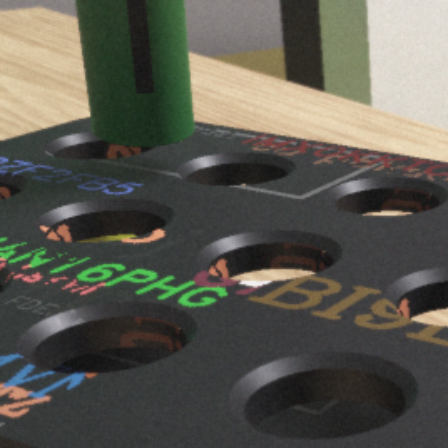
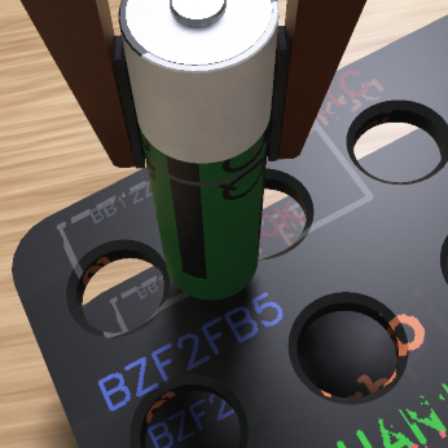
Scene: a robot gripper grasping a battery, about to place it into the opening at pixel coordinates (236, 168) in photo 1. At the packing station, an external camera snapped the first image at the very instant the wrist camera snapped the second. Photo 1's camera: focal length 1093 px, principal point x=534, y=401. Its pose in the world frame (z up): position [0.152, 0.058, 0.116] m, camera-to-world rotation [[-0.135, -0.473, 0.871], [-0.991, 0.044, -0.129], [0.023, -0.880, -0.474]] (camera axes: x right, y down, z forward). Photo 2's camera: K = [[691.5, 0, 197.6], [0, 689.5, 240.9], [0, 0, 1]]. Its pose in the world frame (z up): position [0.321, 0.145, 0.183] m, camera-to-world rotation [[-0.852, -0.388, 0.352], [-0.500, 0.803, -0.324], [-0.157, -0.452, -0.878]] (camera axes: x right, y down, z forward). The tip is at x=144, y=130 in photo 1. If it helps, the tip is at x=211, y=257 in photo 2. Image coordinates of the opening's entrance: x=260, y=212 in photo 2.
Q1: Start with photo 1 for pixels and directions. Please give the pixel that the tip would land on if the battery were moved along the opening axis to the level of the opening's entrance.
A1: x=149, y=167
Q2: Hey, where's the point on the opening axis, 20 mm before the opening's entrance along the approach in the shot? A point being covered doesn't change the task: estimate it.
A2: x=225, y=61
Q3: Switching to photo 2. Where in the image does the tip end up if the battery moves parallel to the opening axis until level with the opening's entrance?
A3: x=216, y=272
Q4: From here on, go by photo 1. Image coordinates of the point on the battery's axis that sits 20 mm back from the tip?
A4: x=132, y=22
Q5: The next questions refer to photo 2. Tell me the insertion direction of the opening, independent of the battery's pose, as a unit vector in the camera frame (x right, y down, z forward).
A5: [0.16, 0.45, 0.88]
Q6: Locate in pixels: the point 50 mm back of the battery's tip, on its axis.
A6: x=202, y=93
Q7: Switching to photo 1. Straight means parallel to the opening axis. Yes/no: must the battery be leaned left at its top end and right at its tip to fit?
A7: yes
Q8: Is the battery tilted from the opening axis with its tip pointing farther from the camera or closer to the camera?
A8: Farther
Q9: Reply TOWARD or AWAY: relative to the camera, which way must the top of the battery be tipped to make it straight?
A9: AWAY
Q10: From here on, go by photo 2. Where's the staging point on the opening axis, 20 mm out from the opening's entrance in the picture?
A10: x=252, y=160
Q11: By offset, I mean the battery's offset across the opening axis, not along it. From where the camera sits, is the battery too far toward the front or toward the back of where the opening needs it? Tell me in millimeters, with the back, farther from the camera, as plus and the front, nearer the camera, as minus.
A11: -11.5 mm
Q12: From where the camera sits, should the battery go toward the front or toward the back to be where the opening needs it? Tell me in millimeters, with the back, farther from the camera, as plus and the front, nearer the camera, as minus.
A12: +11.5 mm
